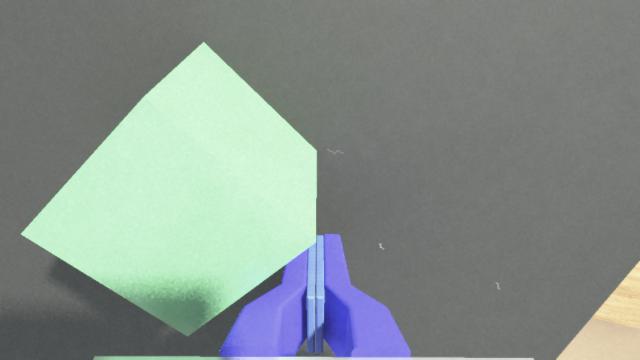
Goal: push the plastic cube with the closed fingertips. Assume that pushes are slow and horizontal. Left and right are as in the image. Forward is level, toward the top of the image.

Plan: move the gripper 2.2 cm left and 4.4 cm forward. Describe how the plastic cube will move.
It slides, and turns counterclockwise by about 25° (seen from above).
